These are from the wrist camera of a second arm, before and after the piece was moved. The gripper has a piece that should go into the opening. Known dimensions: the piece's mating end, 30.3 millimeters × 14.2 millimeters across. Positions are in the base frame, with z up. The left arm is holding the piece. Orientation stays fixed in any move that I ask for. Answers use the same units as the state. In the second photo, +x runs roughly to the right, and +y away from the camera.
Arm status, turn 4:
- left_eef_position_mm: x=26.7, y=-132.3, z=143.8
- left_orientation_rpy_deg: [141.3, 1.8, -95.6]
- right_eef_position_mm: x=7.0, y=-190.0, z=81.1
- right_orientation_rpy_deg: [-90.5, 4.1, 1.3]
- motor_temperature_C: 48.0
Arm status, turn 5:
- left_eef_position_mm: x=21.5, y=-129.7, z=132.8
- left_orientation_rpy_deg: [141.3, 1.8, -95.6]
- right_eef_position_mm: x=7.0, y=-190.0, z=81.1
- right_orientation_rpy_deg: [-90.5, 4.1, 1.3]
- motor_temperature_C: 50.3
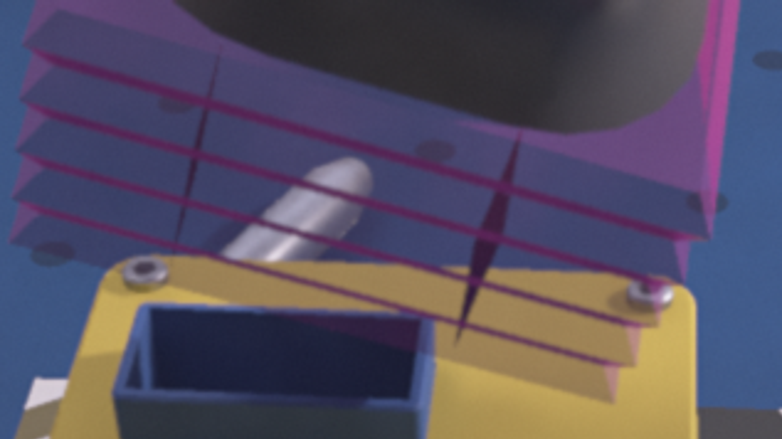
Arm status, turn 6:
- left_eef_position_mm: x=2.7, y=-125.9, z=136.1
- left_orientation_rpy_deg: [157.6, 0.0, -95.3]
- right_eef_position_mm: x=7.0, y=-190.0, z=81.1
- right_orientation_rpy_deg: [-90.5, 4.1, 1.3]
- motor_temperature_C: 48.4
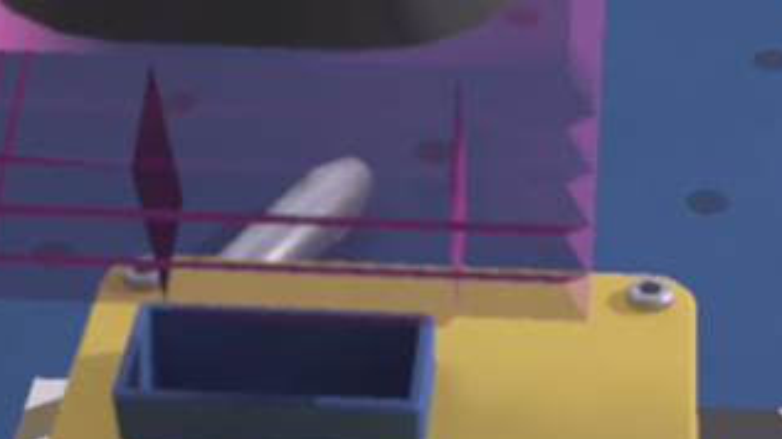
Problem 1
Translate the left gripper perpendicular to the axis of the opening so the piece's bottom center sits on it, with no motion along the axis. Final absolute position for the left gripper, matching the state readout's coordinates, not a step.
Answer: x=-2.6, y=-127.2, z=136.1
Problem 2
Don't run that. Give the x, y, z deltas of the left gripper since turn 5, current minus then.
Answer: x=-18.8, y=3.8, z=3.3
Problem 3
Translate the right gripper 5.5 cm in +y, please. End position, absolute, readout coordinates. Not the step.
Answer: x=7.0, y=-135.0, z=81.1
